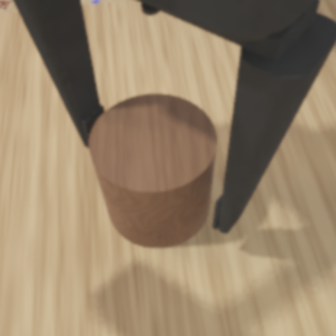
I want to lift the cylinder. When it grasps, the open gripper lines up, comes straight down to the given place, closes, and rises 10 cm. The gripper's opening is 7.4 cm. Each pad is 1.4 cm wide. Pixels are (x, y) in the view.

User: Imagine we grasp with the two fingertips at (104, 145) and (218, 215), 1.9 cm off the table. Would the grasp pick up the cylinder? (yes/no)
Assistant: yes
